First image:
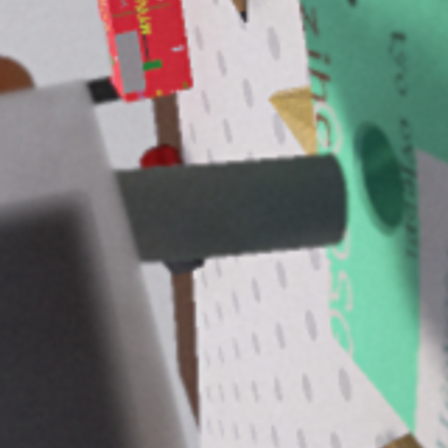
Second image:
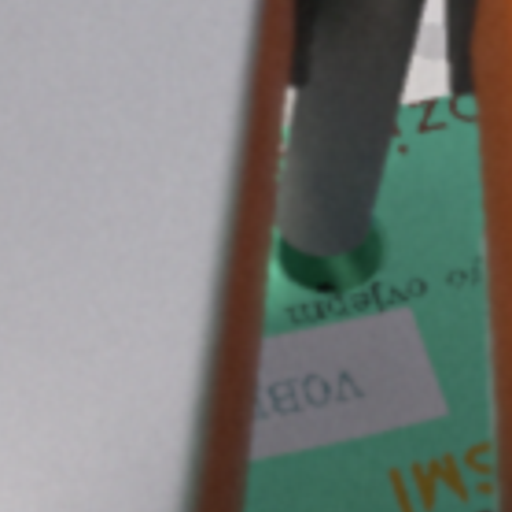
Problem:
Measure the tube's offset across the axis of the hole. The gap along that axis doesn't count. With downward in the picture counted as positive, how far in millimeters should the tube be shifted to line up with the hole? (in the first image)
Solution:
-0.9 mm
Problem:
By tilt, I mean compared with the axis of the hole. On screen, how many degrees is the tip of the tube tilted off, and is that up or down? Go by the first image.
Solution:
9°, down
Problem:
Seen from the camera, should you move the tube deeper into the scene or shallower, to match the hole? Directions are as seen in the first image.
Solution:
Shallower
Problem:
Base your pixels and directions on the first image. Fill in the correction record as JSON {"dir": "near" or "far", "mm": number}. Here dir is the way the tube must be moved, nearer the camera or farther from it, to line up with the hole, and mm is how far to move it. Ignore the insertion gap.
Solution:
{"dir": "near", "mm": 0.7}
